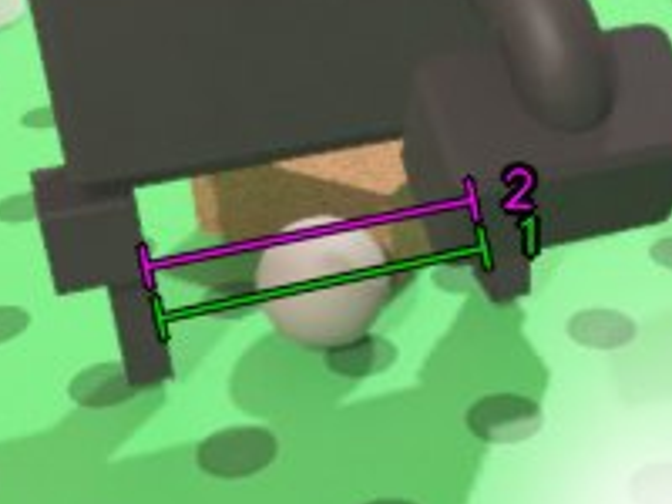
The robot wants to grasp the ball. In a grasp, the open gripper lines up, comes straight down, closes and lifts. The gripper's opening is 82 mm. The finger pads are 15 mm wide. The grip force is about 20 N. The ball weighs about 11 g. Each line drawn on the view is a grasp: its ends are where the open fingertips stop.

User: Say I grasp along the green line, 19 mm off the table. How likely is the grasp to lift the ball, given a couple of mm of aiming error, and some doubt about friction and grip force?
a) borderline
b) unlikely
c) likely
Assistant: c
